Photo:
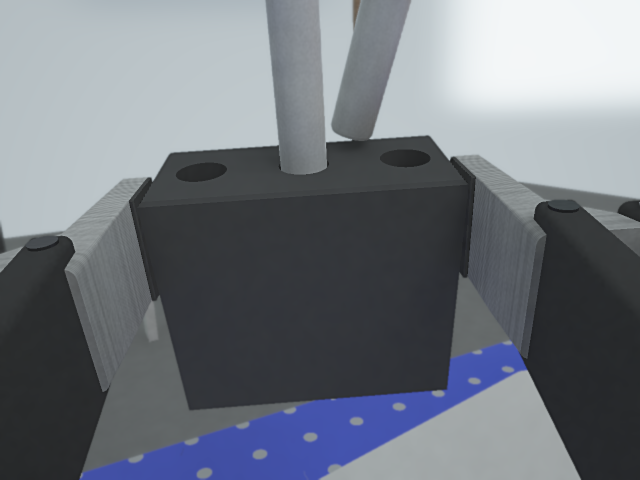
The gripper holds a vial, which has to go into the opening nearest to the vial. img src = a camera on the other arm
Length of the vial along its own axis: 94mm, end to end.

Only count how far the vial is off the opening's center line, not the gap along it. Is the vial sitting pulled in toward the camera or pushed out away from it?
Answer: Pushed out away from the camera, 9.1 mm.
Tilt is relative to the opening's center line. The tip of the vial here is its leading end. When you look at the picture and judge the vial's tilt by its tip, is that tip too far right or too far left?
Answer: The tip is too far left.
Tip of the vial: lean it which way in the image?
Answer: Right
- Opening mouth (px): (405,157)
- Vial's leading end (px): (350,133)
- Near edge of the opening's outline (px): (406,167)
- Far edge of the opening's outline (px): (403,149)
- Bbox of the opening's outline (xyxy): [379, 149, 430, 167]
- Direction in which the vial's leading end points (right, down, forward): [-0.22, 0.84, 0.50]
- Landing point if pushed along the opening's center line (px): (350,145)
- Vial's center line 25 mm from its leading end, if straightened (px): (348,24)
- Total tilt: 16°
